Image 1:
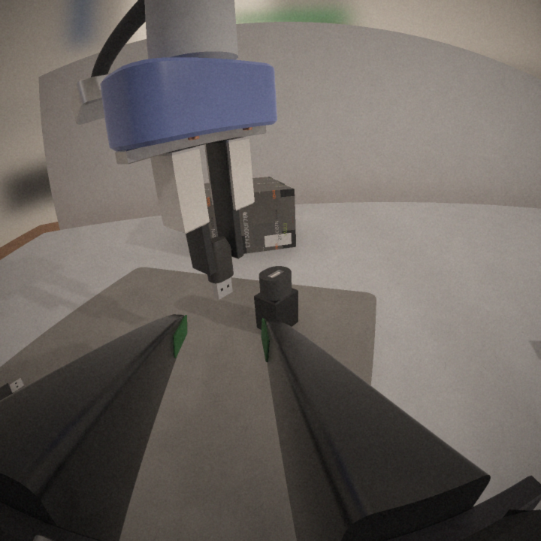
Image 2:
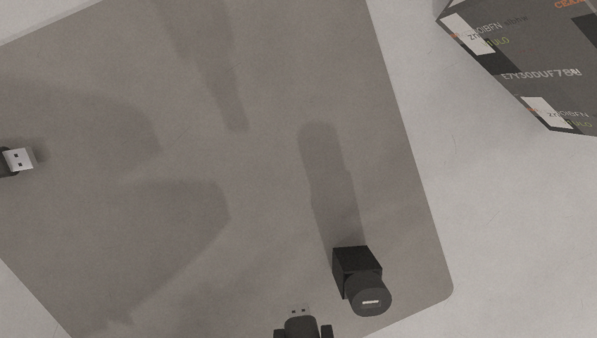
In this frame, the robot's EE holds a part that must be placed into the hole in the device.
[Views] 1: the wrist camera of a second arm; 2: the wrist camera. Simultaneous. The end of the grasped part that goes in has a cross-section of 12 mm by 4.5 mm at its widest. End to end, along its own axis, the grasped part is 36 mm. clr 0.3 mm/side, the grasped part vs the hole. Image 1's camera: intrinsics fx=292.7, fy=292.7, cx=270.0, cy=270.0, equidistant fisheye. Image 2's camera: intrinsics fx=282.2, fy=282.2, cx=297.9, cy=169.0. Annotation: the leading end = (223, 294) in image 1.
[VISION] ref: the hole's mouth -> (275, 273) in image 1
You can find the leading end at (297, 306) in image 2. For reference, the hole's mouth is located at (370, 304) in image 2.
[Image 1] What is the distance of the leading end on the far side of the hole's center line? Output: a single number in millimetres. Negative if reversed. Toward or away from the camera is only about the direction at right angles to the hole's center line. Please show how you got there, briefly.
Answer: Image 1: leading end at (223, 294), hole at (275, 273)
Image 2: leading end at (297, 306), hole at (370, 304)
Let g be the gap along the axis, d the offset away from image 1's camera, and s the offset to the right in image 1
s ≈ -35.6 mm
In image 1 it looks -11.4 mm out along the axis: 0.9 g + 0.44 d + 0.04 s = -11.4
In image 2 it looks -37.3 mm across the axis (right is positive): 0.93 d + 0.37 s = -37.3
Solving: g = 1.6 mm, d = -25.9 mm
So: -25.9

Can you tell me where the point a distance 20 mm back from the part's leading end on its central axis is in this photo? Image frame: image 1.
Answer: (219, 265)

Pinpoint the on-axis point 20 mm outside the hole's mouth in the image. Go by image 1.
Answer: (274, 247)

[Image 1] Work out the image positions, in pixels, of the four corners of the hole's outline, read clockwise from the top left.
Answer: (267, 276), (278, 269), (284, 271), (272, 278)

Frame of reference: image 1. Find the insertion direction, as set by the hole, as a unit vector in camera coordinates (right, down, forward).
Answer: [0.05, 0.90, 0.43]

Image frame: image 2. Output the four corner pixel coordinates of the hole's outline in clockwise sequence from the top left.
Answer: (360, 301), (381, 299), (380, 306), (360, 309)

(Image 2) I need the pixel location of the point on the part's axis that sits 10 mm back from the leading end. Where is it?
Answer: (299, 320)

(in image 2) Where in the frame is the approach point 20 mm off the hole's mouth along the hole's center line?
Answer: (385, 332)

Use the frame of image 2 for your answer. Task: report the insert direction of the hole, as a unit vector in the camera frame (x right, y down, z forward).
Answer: [-0.12, -0.26, 0.96]

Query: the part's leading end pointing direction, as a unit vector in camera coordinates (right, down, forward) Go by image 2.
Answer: [-0.12, -0.26, 0.96]

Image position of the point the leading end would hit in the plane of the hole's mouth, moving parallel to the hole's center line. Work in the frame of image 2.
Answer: (297, 304)

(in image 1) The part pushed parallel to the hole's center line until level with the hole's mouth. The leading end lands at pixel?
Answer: (224, 297)
